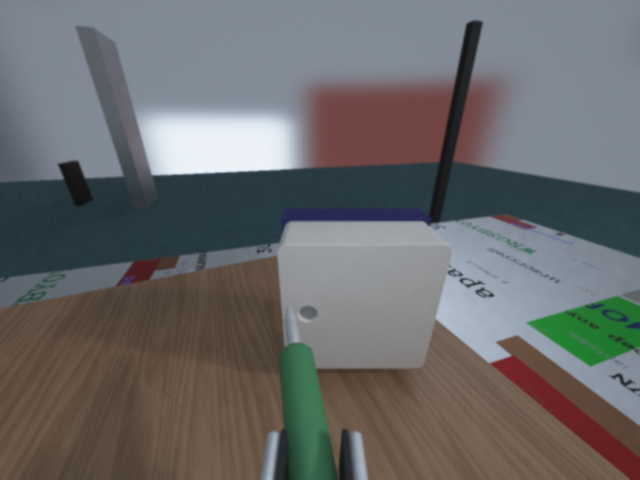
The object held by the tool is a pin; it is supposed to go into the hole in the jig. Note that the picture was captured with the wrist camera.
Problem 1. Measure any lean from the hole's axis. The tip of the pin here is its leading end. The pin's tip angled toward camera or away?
toward

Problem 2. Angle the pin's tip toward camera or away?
away

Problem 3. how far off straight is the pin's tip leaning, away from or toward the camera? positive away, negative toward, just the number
-10°

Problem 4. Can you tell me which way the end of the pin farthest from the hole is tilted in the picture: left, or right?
Right

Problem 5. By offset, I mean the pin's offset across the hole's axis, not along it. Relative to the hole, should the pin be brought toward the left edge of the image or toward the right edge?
It should be brought toward the right edge.

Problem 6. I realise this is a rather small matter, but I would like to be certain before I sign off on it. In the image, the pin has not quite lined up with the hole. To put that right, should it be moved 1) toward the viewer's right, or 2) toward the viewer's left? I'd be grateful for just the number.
1

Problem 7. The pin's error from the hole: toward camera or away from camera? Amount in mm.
Toward camera, 6.9 mm.

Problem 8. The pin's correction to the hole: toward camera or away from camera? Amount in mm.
Away from camera, 6.9 mm.
